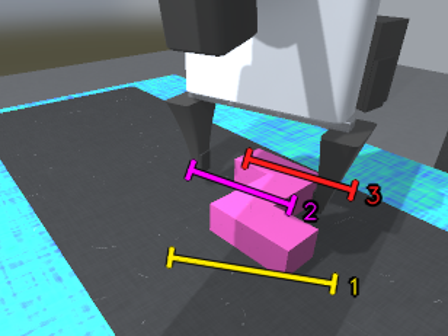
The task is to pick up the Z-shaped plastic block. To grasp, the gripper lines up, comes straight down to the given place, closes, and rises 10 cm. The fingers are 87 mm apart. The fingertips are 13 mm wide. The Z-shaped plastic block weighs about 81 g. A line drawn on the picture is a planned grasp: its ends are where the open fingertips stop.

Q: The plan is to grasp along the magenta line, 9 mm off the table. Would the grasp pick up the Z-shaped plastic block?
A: No.
